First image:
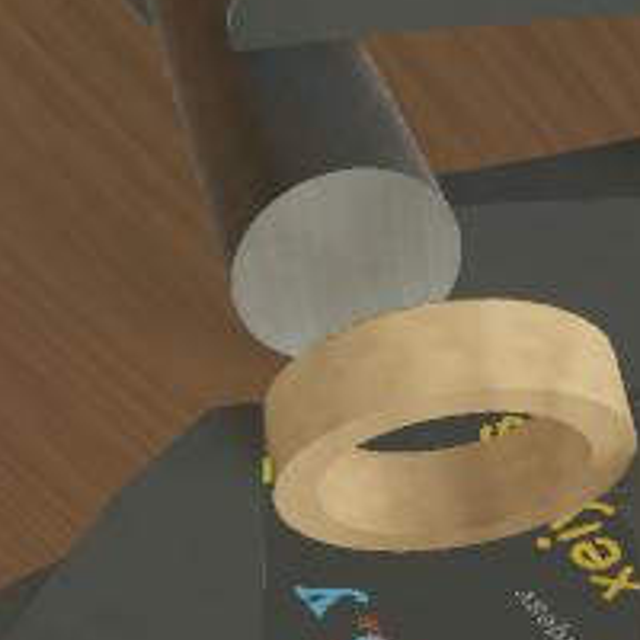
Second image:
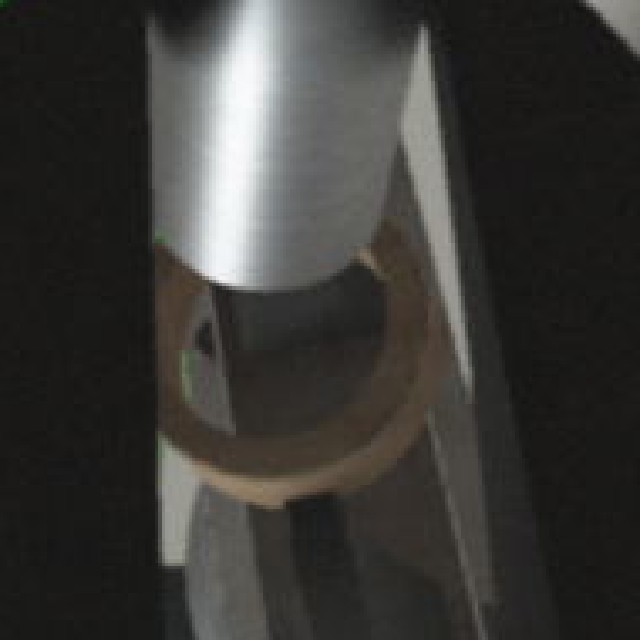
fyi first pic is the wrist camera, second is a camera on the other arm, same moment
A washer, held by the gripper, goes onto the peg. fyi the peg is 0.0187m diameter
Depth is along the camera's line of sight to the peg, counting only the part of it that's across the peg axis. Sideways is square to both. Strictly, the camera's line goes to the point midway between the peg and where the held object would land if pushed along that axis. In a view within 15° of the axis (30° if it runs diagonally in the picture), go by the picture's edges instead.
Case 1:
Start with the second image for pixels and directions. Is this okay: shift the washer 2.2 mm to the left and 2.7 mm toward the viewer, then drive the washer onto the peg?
Not yet. That move goes the wrong way. Tilt the washer's rear end 18° to the left and 11° toward the viewer, pivoting on its leading end. Shift the washer 2.2 mm to the left and 2.7 mm away from the viewer. Then guide it straight on.
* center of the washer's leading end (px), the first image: (437, 391)
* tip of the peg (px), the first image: (347, 269)
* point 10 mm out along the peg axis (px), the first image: (378, 346)
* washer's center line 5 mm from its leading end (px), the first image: (449, 453)
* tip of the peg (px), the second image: (260, 180)
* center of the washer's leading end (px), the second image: (269, 316)
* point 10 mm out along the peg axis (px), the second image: (251, 252)
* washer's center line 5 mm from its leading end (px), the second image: (285, 340)
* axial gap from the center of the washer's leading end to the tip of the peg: 14.5 mm
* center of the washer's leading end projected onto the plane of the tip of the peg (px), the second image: (284, 216)
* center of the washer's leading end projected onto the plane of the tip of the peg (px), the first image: (386, 276)
